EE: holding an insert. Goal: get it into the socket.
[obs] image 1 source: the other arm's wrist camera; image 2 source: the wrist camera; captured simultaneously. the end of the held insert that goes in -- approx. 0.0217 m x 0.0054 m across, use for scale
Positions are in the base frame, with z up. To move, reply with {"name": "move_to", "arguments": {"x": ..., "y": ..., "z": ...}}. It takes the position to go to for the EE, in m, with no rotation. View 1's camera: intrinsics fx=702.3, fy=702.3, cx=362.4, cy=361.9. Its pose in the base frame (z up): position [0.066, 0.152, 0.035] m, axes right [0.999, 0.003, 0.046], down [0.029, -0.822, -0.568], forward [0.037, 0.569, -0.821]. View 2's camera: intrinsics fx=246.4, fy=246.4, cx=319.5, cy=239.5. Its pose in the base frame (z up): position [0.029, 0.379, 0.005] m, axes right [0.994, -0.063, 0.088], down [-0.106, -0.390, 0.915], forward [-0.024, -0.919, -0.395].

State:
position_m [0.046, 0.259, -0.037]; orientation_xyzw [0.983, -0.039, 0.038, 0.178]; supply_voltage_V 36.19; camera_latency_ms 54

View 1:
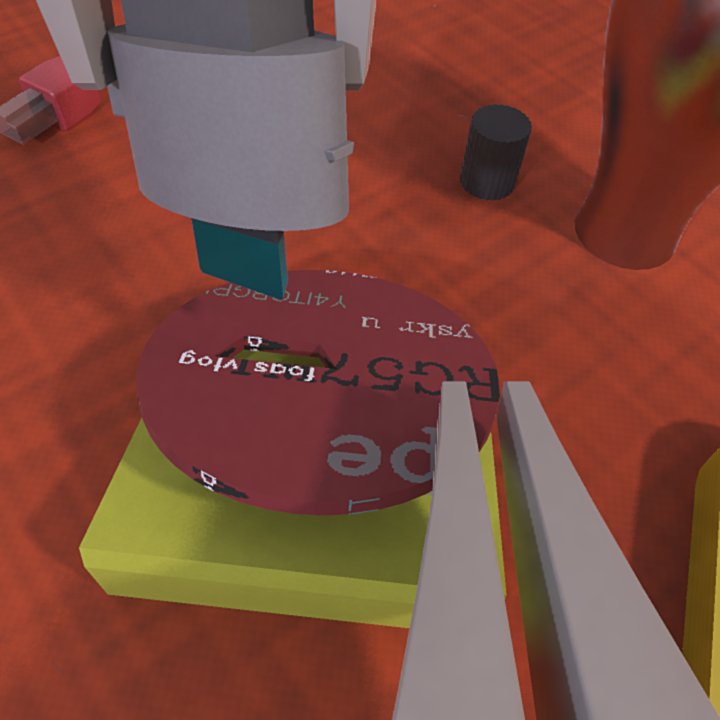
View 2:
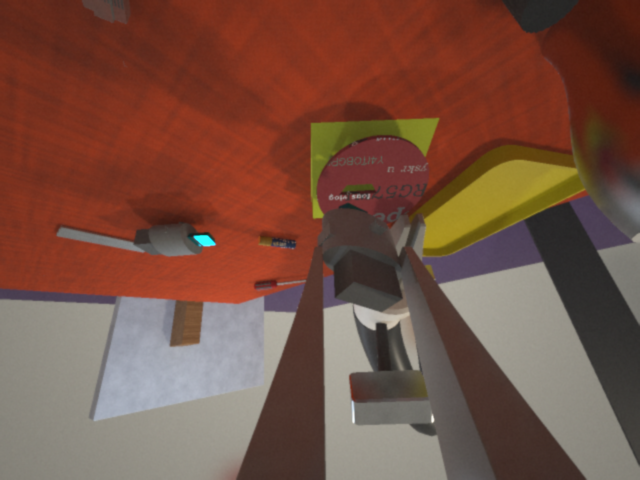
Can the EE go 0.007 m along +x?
{"name": "move_to", "arguments": {"x": 0.053, "y": 0.259, "z": -0.037}}
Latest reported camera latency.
54 ms
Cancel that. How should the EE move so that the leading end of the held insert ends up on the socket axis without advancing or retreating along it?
{"name": "move_to", "arguments": {"x": 0.052, "y": 0.260, "z": -0.037}}
